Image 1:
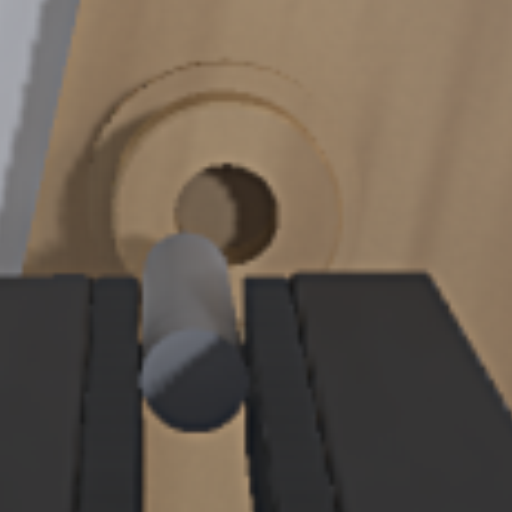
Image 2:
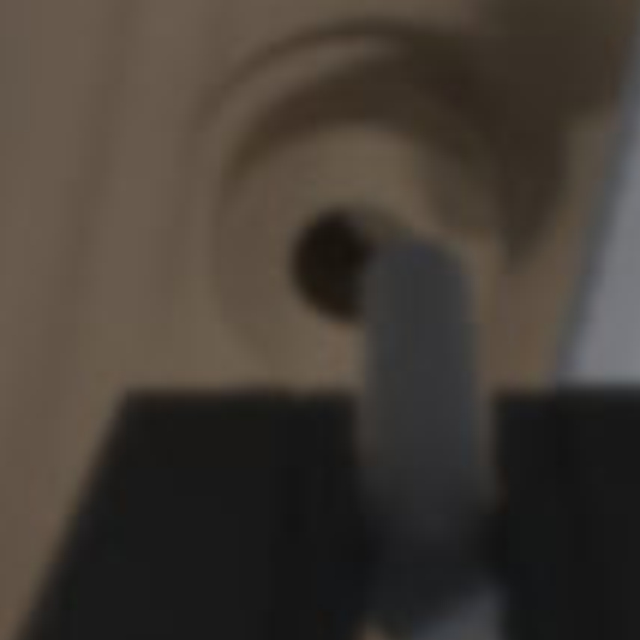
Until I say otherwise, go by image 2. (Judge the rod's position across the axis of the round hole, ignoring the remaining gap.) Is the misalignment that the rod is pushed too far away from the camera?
No
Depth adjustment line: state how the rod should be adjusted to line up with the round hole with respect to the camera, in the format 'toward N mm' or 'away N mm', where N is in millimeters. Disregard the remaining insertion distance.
away 2.5 mm
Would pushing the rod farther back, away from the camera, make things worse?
No
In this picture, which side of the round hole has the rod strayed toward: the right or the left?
It has strayed toward the right.
